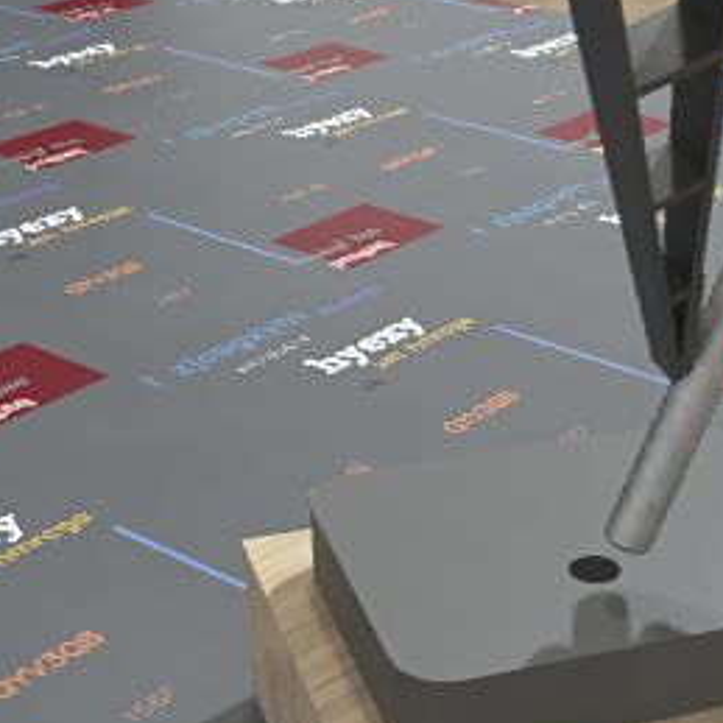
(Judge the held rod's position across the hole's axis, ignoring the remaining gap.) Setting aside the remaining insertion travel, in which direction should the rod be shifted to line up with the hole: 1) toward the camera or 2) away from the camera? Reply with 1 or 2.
2
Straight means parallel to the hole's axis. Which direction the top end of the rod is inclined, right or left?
It is inclined to the right.
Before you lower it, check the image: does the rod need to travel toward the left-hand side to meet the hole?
Yes
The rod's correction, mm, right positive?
-6.0 mm
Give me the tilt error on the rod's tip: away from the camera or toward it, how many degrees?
Toward the camera, 13°
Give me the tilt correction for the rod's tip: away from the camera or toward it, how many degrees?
Away from the camera, 13°
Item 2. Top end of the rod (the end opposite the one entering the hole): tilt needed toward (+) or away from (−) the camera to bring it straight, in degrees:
13°
